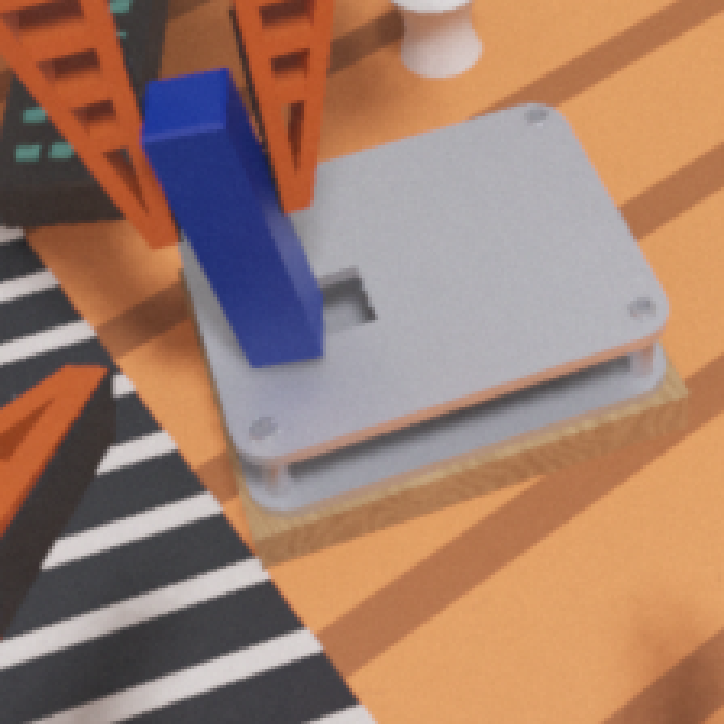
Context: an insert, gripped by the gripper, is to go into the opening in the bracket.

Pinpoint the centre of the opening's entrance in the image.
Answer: [331, 303]

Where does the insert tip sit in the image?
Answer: [289, 335]

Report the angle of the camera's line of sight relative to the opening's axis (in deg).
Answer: 39

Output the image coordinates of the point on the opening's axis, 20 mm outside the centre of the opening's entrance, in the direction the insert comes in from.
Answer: [317, 232]

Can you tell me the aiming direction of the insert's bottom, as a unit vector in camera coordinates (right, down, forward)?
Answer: [0.18, 0.67, 0.72]

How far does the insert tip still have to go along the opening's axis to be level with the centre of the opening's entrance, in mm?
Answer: 2 mm

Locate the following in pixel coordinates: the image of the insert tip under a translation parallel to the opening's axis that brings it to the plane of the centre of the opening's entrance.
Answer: [290, 341]

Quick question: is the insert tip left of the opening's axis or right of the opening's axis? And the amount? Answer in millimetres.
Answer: 9 mm left

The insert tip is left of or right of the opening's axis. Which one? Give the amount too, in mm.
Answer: 9 mm left

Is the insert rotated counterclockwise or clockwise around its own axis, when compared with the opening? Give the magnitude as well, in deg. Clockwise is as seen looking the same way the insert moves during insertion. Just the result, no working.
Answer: 15° clockwise

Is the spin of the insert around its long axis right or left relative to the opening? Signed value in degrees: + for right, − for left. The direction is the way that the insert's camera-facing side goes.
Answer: -15

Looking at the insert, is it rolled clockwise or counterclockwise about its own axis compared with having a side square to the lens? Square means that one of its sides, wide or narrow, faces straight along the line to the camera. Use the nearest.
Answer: clockwise

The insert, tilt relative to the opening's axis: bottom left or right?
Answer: right

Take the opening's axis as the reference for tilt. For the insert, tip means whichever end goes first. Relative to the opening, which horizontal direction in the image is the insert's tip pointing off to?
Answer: Right

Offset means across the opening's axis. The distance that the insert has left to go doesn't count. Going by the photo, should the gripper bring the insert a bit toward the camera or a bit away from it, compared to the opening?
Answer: A bit away from the camera, 6 mm.

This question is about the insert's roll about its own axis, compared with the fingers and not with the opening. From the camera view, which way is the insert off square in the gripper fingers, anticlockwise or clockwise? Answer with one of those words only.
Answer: clockwise

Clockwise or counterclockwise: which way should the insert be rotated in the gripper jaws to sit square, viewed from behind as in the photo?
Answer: Counterclockwise
